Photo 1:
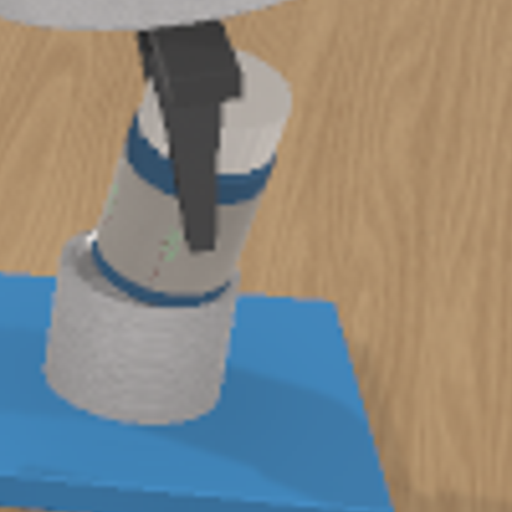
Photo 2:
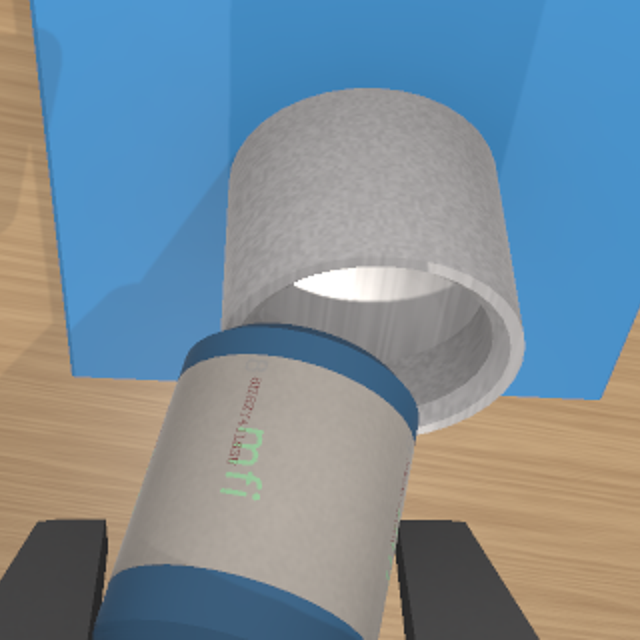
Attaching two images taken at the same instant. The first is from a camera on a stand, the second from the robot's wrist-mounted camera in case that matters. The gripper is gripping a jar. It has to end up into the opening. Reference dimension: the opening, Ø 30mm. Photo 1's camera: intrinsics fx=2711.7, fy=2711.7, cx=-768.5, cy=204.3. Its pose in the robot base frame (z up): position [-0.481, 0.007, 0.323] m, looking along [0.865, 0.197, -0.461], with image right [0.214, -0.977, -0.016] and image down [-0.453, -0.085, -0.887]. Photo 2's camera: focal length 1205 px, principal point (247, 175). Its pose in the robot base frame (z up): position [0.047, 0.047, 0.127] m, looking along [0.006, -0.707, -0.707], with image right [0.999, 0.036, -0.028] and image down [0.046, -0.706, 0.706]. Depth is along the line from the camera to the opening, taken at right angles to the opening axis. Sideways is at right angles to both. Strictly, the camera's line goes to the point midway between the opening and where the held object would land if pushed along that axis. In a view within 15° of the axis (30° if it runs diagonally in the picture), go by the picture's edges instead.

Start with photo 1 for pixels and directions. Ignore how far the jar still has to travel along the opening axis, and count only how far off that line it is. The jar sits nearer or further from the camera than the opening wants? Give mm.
Nearer, 8.2 mm.
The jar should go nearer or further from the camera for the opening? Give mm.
Further, 8.2 mm.
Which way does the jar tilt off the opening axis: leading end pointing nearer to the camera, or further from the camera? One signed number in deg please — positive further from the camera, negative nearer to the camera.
12
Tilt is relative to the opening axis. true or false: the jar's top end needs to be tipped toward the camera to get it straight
false
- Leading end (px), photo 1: (158, 268)
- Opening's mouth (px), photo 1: (149, 265)
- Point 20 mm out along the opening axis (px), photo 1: (162, 183)
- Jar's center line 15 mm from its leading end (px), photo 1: (176, 215)
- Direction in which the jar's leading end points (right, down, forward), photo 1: [-0.03, 0.75, 0.66]
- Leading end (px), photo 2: (303, 383)
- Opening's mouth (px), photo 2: (371, 356)
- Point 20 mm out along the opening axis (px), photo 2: (379, 502)
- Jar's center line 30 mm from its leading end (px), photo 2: (239, 624)
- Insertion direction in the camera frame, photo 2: [0.03, -0.71, 0.71]
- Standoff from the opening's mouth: 3.9 mm
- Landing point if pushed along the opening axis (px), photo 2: (302, 356)
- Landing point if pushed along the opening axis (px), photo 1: (155, 284)
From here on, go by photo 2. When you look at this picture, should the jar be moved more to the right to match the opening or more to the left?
right
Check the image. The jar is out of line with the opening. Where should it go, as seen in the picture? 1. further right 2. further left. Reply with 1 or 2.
1
